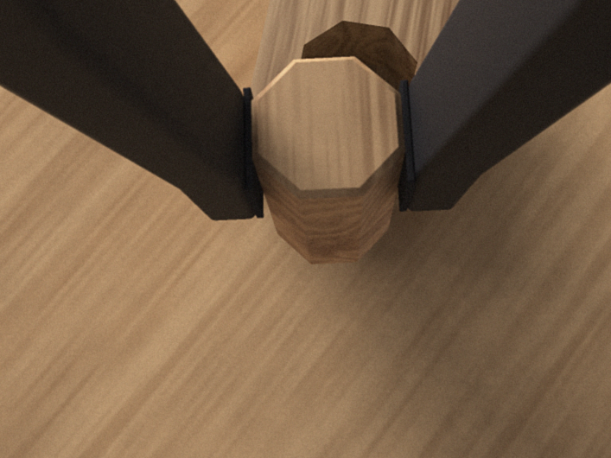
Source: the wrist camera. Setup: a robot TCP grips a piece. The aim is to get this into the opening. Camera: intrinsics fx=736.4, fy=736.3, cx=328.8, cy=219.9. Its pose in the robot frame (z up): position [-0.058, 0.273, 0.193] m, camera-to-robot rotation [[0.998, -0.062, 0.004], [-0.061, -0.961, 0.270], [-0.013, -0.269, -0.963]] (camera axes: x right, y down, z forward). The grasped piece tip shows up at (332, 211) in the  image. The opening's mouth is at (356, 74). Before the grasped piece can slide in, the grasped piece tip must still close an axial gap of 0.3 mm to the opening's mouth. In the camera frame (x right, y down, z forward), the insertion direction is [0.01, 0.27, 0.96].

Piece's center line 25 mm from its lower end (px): (330, 175)
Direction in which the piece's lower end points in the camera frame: [0.02, 0.28, 0.96]
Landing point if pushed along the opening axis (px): (332, 211)
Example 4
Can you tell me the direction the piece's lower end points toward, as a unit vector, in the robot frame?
[0.01, -0.01, -1.00]
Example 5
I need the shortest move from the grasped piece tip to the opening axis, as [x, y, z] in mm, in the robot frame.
[8.3, 35.3, 0.0]
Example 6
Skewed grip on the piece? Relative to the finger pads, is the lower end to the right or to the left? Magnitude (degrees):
0 deg
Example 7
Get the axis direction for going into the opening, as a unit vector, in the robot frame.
[0.00, 0.00, -1.00]
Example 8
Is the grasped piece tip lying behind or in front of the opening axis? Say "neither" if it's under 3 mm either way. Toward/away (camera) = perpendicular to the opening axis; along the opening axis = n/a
In front
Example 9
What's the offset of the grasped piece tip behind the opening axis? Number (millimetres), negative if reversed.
-35.9
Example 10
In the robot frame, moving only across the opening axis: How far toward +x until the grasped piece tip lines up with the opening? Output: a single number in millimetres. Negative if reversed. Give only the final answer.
8.3
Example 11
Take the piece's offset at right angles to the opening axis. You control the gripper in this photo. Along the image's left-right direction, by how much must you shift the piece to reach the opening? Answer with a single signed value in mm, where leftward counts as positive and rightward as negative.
-5.3 mm
